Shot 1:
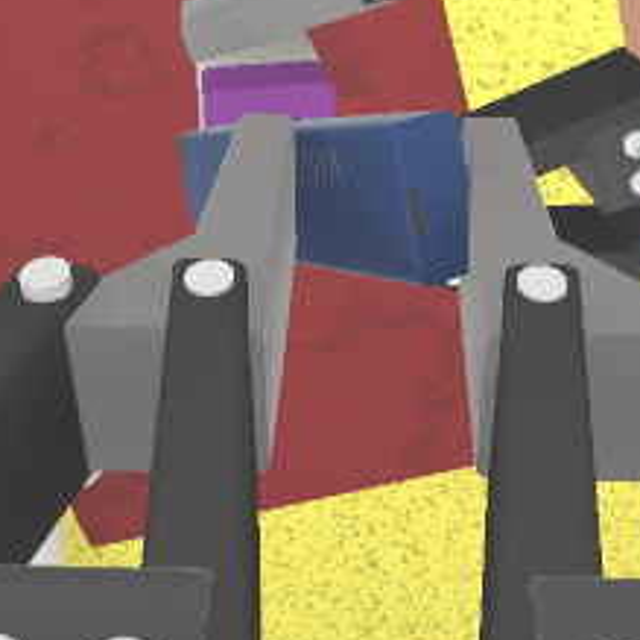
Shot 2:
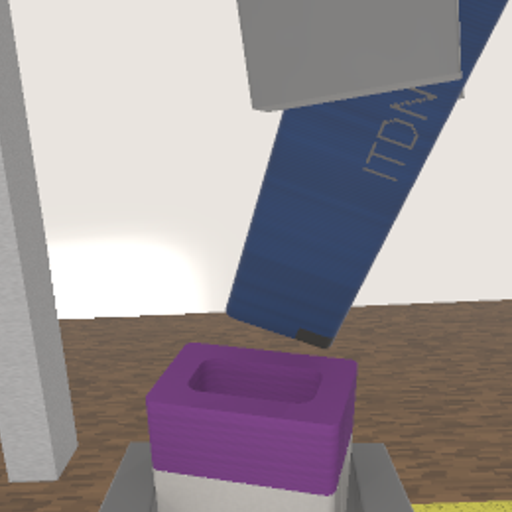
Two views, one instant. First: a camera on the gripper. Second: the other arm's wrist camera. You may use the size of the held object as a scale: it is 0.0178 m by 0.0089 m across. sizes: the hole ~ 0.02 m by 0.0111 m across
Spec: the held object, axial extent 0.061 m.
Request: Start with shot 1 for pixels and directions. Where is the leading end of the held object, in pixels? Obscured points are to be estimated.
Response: (211, 185)
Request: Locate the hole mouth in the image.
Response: (273, 173)
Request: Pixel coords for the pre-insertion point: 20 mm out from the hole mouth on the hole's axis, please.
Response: (288, 228)
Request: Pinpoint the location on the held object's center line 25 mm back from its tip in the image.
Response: (285, 189)
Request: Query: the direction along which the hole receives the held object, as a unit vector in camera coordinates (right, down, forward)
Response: [-0.18, -0.33, 0.93]
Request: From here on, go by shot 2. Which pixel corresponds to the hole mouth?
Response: (255, 379)
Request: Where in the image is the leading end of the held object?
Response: (282, 314)
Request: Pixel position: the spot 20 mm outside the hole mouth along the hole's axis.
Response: (254, 254)
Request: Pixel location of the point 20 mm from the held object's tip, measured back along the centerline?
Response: (318, 223)
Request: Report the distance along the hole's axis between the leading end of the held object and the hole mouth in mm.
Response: 7 mm
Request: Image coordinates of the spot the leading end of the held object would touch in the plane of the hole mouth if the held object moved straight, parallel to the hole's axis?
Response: (281, 352)
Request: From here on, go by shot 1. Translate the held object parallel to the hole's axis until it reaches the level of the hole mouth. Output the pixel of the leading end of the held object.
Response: (209, 168)
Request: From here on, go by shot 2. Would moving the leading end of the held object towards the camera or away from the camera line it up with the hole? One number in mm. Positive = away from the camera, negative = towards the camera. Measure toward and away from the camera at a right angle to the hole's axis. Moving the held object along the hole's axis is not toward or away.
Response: -9
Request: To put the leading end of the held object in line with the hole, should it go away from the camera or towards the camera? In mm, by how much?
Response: 9 mm towards
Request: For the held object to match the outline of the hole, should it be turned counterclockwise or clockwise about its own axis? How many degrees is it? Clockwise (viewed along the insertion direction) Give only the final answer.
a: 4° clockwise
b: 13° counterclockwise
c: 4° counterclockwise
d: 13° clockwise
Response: a
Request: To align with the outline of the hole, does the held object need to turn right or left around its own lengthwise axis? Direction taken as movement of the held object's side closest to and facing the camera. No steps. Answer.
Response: Left
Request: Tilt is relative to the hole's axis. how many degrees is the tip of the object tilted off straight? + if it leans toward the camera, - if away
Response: -26°
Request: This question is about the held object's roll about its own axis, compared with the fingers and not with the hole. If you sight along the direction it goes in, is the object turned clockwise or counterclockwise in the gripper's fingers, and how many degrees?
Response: Counterclockwise, 14 degrees
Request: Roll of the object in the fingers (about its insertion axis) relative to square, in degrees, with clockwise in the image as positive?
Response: -14°
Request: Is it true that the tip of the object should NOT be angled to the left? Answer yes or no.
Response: yes
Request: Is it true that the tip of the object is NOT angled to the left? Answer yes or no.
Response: no
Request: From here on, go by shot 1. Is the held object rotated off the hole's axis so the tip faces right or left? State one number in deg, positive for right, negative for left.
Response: -24
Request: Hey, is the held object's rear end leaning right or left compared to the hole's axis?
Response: Right
